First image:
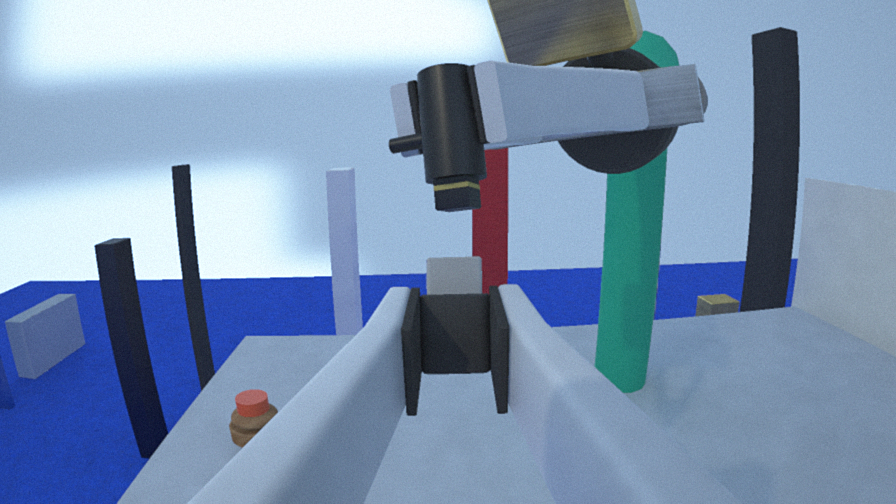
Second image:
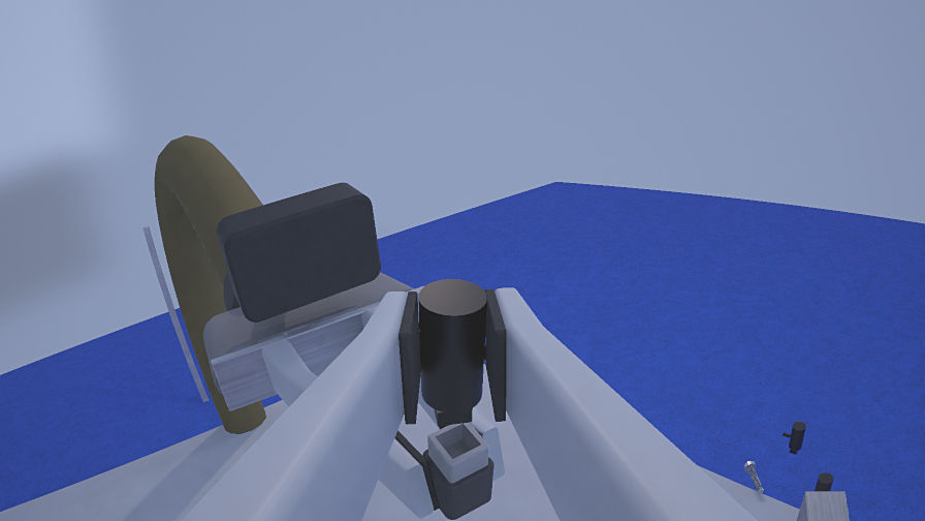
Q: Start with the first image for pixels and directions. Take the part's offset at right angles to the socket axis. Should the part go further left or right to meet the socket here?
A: left

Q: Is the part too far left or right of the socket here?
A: right

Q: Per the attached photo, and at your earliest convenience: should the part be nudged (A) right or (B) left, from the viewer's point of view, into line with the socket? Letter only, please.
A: B

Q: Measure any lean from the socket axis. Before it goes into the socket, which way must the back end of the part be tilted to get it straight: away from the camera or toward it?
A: The back end must be tilted 4° away from the camera.

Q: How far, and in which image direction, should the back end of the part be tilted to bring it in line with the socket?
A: 4° to the right

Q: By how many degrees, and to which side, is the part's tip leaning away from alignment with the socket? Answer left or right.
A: 4 degrees, right
